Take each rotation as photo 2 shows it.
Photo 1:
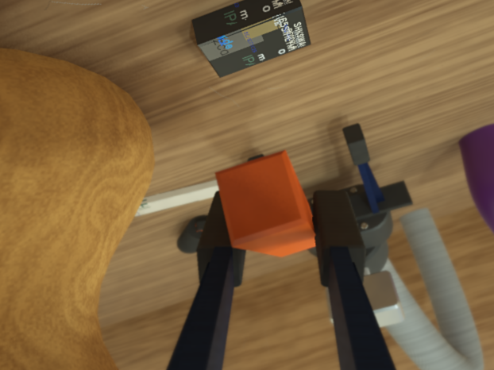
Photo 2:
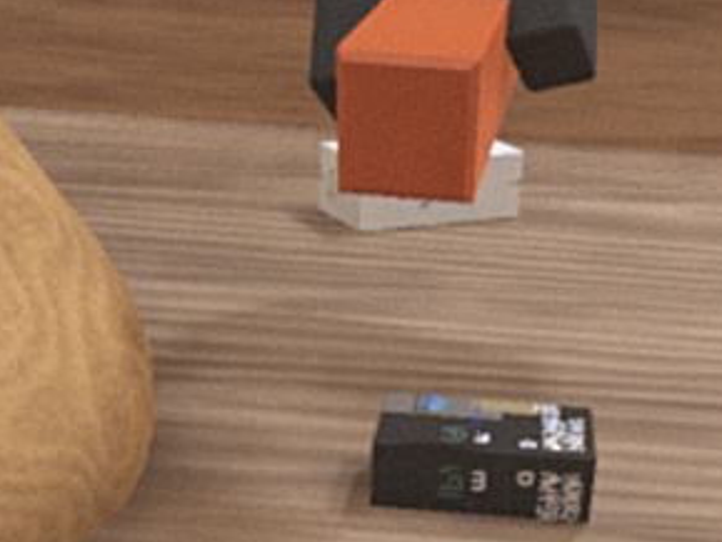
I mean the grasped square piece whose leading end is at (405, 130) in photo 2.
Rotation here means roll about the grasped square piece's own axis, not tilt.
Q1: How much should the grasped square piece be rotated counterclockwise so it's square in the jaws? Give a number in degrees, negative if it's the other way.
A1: 16

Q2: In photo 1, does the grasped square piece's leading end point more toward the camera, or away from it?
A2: away
